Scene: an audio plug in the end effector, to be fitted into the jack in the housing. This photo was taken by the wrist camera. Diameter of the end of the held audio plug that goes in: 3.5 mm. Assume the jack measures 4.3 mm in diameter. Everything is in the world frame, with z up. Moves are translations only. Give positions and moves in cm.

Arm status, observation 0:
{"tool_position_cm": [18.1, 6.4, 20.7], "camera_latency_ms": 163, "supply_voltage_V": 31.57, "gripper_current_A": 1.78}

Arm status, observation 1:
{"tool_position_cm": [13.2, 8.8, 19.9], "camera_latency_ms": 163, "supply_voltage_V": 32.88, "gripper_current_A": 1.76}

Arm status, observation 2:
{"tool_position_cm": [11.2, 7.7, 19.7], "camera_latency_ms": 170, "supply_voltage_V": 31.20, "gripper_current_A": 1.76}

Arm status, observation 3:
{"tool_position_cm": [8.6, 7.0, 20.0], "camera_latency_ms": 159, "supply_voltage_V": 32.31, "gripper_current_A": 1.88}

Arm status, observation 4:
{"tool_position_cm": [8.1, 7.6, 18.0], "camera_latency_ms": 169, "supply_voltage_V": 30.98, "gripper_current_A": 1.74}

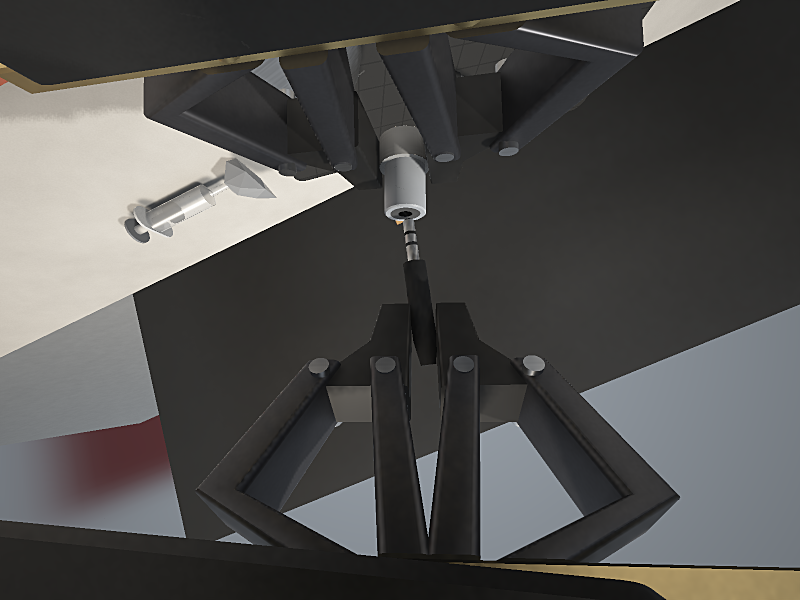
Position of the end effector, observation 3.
[8.6, 7.0, 20.0]
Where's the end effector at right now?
[8.1, 7.6, 18.0]
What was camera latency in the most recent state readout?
169 ms
